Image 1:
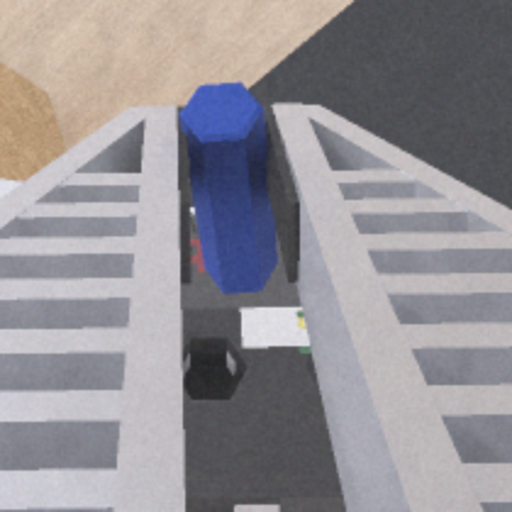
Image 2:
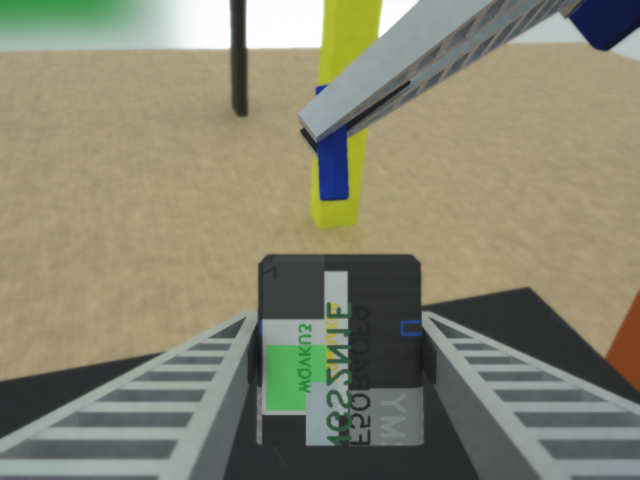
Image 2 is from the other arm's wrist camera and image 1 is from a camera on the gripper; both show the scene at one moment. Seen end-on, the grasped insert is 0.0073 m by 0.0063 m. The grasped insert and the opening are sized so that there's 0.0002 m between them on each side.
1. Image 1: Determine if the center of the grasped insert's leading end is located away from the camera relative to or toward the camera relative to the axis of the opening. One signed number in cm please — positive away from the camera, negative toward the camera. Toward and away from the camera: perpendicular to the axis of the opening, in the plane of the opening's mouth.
0.43
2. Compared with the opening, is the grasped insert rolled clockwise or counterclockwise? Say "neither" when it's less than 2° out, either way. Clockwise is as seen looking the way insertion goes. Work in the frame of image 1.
neither
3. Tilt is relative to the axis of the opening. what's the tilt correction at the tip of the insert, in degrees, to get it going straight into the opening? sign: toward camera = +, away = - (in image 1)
-2°
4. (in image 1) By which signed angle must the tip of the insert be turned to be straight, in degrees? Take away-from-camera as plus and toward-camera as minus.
+2°
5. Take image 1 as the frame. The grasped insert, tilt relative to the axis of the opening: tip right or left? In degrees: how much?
right, 6°
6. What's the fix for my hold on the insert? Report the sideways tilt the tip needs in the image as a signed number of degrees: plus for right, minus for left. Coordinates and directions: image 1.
-6°
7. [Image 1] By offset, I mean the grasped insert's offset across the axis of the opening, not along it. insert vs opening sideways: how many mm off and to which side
2.7 mm, right
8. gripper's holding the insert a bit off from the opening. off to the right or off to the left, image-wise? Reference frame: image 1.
to the right
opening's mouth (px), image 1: (210, 365)
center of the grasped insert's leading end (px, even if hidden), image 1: (241, 266)
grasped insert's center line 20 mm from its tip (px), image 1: (224, 139)
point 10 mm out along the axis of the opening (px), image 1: (211, 316)
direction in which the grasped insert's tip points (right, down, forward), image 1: [0.10, 0.74, 0.67]
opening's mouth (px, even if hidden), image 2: (354, 255)
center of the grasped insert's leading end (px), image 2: (334, 200)
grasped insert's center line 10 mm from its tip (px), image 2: (332, 153)
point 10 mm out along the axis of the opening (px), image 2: (354, 208)
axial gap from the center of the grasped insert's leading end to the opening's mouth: 1.22 cm
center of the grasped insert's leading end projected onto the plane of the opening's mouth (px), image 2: (334, 256)
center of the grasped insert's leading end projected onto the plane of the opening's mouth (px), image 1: (237, 328)
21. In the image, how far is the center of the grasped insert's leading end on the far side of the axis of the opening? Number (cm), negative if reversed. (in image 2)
0.28
